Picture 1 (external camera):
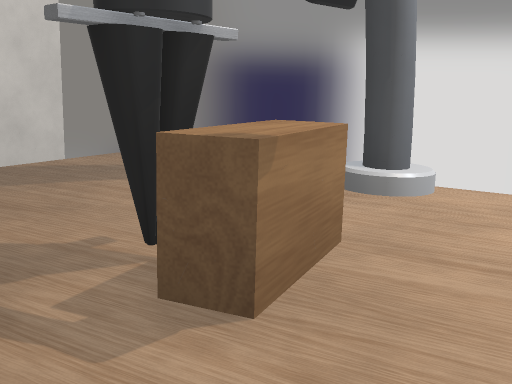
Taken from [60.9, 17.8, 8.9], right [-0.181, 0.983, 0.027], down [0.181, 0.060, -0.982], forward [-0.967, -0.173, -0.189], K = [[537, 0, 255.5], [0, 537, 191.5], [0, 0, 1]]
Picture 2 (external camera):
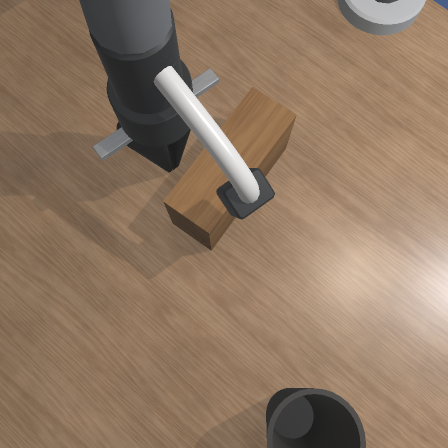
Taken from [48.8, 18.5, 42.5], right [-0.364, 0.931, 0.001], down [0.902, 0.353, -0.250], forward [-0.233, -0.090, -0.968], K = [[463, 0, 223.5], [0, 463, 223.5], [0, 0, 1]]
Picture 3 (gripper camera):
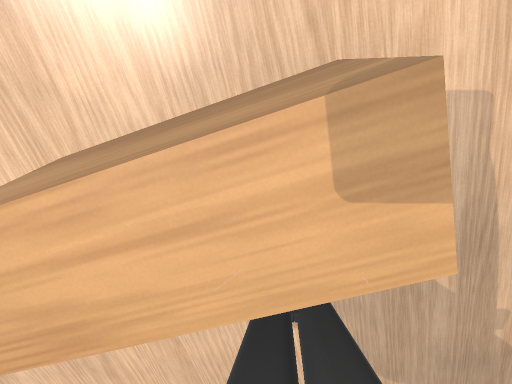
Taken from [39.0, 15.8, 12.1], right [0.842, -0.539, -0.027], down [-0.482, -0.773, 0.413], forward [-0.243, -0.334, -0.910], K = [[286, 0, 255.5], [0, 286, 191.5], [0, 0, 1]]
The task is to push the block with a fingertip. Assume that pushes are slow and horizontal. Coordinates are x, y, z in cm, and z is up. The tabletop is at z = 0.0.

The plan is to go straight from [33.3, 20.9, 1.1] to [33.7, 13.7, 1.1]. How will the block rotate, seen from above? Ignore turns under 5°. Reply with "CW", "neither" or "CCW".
CCW
